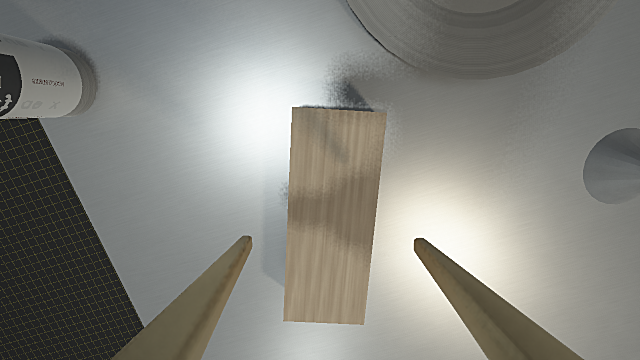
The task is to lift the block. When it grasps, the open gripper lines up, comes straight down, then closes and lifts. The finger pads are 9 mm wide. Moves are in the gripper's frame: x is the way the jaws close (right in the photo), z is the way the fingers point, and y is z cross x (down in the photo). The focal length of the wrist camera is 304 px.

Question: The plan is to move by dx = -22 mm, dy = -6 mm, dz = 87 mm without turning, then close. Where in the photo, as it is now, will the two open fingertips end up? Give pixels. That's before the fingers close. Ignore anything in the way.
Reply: (246, 188) and (352, 189)

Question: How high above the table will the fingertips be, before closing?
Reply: 20 mm

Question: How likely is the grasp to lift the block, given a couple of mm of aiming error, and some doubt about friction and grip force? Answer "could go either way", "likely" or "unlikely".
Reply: unlikely

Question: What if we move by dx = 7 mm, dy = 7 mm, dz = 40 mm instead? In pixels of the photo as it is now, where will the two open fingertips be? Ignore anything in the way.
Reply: (275, 226) and (403, 228)

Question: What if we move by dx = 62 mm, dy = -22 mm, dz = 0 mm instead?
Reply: (376, 203) and (540, 205)

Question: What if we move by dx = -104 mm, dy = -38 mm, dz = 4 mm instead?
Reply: (37, 165) and (208, 168)

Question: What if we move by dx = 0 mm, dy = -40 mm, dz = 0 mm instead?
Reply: (249, 166) and (420, 169)

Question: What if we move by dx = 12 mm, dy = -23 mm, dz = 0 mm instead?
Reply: (275, 199) and (441, 202)

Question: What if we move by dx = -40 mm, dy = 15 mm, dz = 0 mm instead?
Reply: (176, 268) and (335, 269)

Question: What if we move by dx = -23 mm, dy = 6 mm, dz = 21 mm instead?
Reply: (221, 235) and (363, 237)
